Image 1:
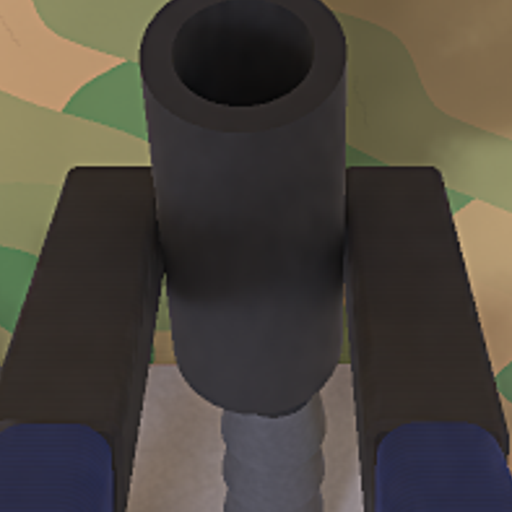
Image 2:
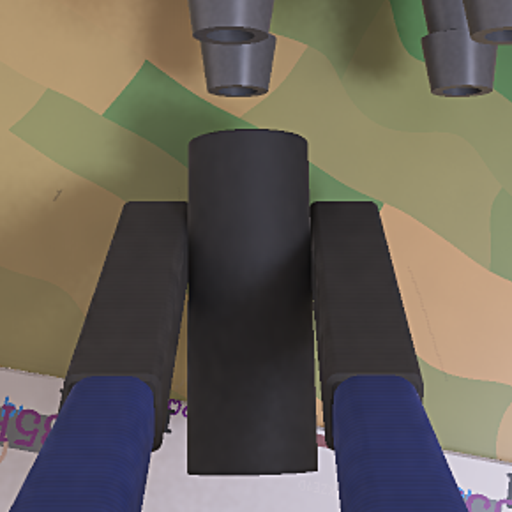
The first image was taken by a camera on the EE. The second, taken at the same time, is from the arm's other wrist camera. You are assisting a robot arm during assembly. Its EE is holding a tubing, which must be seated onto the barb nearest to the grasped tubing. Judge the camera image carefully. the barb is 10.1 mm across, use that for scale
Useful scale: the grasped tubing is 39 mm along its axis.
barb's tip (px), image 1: [273, 380]
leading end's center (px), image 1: [257, 339]
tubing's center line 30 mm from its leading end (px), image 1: [247, 127]
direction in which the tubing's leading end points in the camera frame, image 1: [0.01, 0.72, 0.69]
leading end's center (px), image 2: [248, 142]
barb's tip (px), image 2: [237, 91]
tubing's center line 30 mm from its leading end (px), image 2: [251, 391]
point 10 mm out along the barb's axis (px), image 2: [237, 169]
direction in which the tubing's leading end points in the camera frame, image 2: [-0.02, -0.95, 0.32]
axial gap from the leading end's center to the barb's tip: 0.66 cm
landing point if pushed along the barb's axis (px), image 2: [248, 91]
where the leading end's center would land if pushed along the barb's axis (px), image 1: [258, 382]
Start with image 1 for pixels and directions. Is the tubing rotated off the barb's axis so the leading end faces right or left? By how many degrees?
right, 1 degree
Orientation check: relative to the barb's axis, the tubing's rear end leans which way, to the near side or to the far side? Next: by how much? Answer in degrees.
near side, 4 degrees
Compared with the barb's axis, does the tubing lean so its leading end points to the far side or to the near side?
far side
